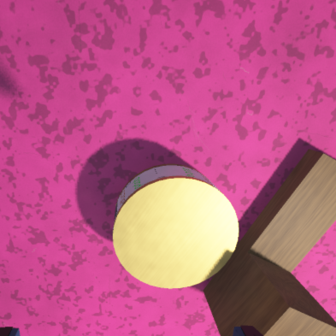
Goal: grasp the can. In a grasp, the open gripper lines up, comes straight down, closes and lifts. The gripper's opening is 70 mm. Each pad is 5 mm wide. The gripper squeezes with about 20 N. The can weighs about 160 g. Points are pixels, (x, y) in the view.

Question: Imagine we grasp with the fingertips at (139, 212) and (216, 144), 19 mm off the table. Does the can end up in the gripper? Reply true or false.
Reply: false
